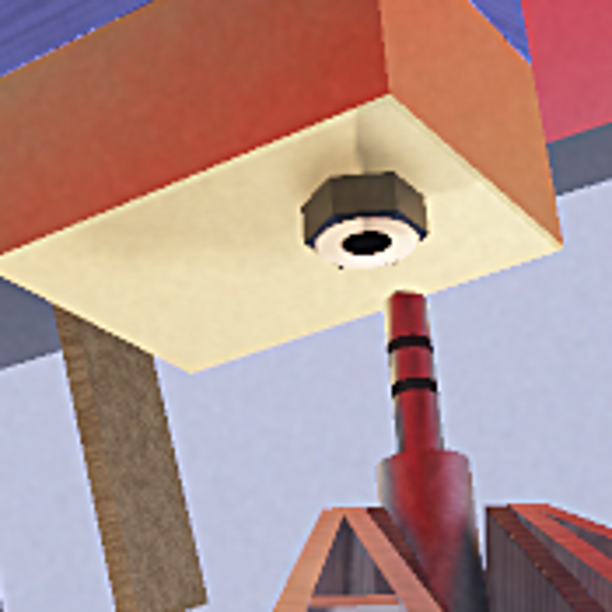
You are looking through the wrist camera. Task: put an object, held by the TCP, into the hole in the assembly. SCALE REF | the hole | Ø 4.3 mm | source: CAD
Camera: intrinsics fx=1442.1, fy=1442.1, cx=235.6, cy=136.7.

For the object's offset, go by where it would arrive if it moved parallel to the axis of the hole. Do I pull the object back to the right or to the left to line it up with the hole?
left
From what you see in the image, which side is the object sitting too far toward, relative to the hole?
The right
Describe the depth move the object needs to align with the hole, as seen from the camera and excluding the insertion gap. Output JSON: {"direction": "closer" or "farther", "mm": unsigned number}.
{"direction": "farther", "mm": 2.0}
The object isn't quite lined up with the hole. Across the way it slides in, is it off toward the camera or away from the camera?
toward
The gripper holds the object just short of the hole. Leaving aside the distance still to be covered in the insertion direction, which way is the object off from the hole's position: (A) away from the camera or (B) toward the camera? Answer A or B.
B
